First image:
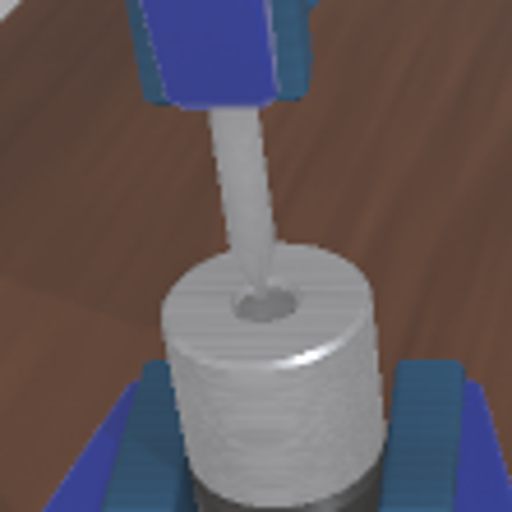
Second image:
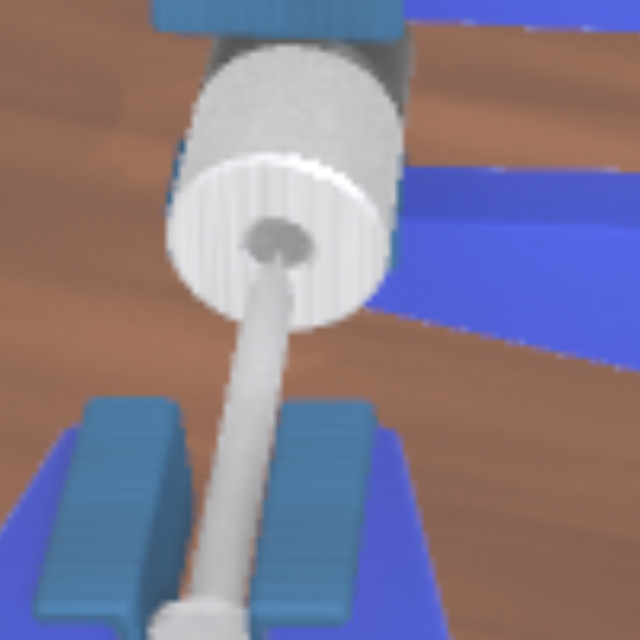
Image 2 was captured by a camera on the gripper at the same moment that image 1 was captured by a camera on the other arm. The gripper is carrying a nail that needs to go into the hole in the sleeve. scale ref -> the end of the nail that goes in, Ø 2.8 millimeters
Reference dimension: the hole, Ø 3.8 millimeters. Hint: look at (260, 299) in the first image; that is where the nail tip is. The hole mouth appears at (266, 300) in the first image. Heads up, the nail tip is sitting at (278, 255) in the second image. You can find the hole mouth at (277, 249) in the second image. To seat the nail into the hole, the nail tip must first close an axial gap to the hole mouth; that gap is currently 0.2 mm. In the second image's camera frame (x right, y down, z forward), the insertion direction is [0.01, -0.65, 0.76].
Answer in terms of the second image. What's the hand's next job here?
It's lined up and straight, so slide it straight in.
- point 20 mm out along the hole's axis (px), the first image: (224, 18)
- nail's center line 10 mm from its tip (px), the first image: (241, 166)
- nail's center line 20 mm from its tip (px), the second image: (236, 484)
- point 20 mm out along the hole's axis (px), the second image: (234, 479)
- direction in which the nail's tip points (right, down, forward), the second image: [0.01, -0.65, 0.76]
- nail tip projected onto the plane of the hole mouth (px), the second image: (278, 253)
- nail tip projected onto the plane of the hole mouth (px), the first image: (261, 300)

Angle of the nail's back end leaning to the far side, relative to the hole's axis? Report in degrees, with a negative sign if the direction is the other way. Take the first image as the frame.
0
